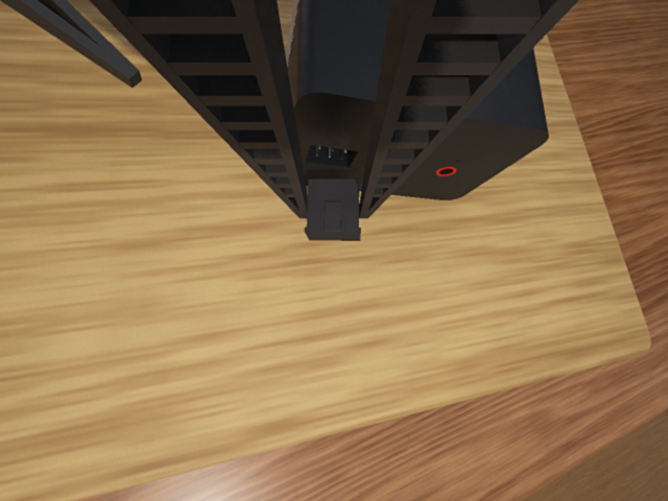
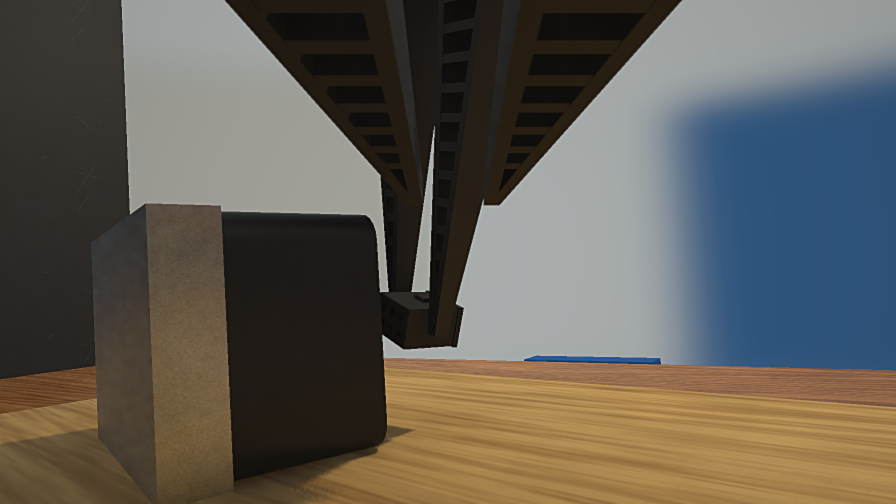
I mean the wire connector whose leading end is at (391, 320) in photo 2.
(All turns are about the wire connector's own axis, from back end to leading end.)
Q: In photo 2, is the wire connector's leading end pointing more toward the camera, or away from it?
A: Toward
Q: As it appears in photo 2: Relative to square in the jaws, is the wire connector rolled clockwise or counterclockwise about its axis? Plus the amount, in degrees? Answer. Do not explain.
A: Clockwise, 4°
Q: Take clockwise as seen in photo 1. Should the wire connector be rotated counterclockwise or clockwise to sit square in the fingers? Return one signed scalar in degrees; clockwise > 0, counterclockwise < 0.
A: +4
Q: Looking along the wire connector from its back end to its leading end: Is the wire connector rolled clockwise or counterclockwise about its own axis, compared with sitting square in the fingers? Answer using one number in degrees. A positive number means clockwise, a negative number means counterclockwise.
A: -4
